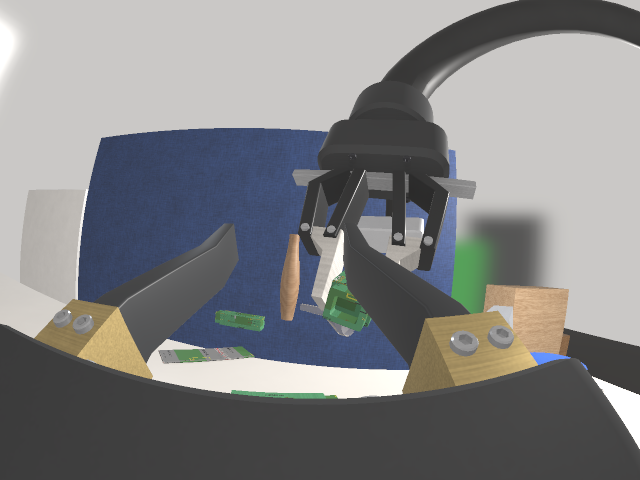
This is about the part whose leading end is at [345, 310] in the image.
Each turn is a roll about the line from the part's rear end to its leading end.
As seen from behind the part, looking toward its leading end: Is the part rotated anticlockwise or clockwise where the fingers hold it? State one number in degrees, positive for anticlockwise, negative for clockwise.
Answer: 10

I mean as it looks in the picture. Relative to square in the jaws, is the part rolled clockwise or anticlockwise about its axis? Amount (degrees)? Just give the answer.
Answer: 10 degrees clockwise
